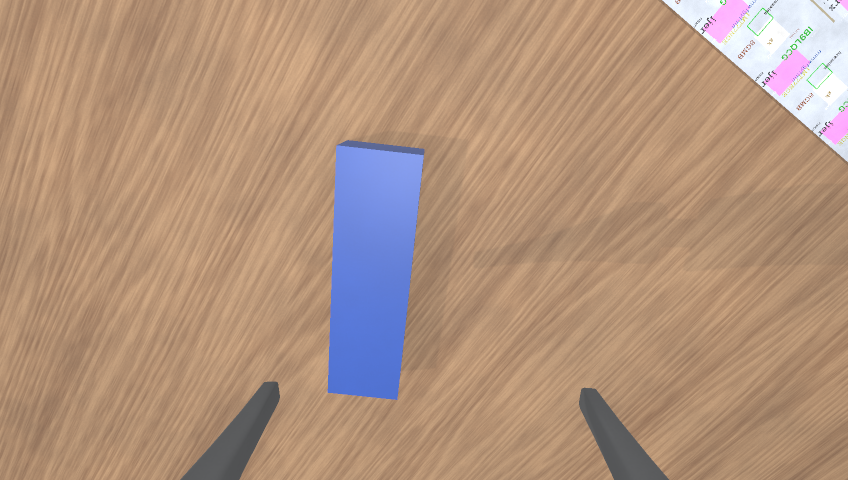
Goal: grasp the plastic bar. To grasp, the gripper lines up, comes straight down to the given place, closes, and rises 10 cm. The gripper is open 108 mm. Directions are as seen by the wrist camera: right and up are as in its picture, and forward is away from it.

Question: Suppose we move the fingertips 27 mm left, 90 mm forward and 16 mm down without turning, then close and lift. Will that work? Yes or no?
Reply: Yes

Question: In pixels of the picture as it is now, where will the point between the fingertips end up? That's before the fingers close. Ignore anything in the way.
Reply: (381, 361)
